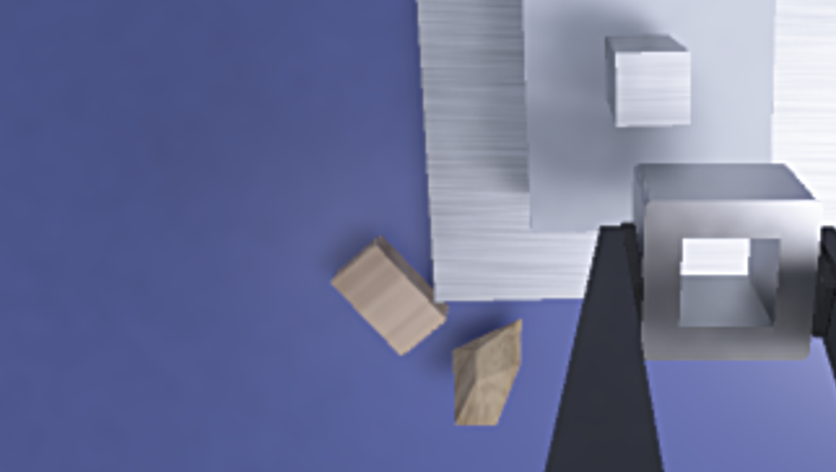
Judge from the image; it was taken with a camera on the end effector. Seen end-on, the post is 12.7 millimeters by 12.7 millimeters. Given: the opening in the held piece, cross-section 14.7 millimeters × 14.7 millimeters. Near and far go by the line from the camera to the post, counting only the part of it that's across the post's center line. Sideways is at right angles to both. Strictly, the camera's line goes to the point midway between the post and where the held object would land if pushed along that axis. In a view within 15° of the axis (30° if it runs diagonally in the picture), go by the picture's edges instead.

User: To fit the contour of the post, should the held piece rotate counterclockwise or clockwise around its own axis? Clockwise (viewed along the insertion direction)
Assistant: counterclockwise
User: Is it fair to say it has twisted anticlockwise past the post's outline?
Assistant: No
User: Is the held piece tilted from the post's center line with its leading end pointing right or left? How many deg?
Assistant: 2° right
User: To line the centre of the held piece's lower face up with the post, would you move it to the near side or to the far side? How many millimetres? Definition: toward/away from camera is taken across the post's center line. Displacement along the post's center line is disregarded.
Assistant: 26.8 mm to the near side
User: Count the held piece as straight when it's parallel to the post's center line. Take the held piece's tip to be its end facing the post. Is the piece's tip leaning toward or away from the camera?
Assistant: It's leaning toward the camera.
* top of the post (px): (653, 89)
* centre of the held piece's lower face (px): (707, 235)
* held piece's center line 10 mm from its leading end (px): (717, 258)
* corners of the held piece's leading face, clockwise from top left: (633, 162), (789, 162), (778, 305), (629, 305)
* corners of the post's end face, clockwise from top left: (615, 53), (690, 51), (690, 124), (616, 126)
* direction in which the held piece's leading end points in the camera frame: [0.00, -0.28, 0.96]
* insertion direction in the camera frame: [0.00, -0.22, 0.98]
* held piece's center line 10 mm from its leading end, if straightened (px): (718, 254)
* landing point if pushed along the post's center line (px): (704, 231)
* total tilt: 4°
